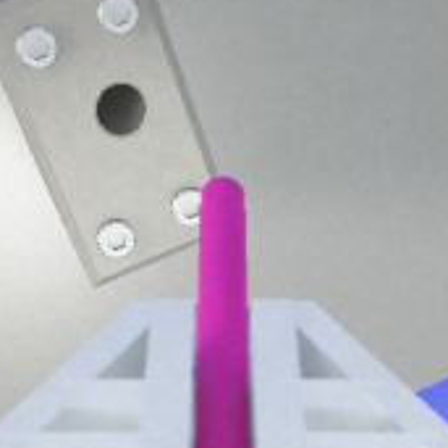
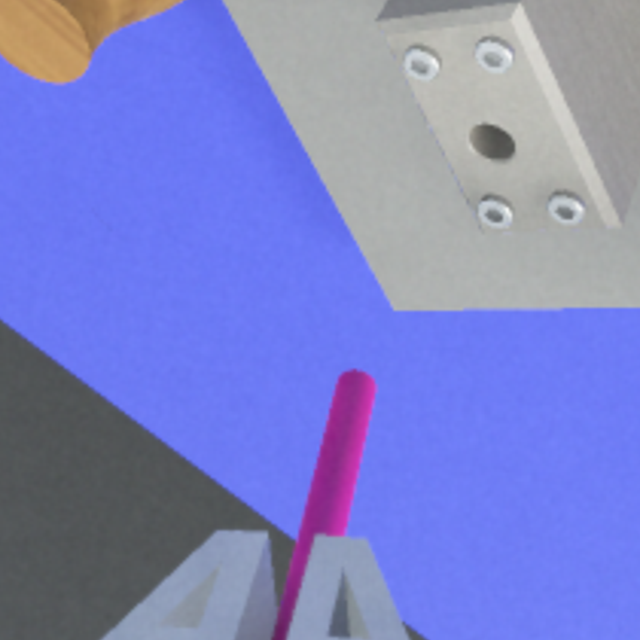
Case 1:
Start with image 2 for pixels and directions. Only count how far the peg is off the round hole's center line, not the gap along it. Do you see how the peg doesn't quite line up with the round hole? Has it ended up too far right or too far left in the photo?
It's ended up too far left.

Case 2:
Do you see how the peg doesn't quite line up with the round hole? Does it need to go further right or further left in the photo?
It needs to go further right.

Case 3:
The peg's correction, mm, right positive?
3 mm

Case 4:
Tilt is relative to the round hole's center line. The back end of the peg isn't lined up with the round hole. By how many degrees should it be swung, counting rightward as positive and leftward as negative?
-8°

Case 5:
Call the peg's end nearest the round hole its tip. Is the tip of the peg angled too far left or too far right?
Too far left

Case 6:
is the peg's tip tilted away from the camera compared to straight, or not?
yes

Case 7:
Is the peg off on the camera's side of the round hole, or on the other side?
the other side
